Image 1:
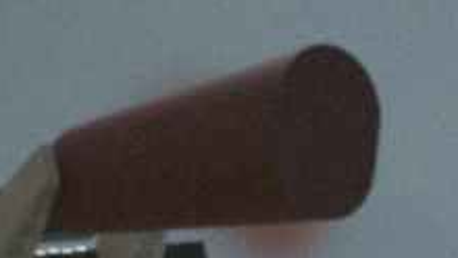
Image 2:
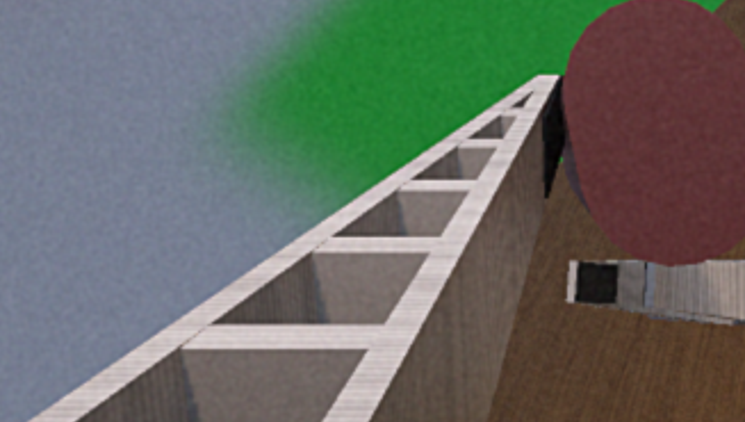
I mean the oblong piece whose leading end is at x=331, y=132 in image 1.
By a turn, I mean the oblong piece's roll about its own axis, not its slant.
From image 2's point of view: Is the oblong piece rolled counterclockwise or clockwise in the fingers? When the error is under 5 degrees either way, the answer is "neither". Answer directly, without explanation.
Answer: Counterclockwise
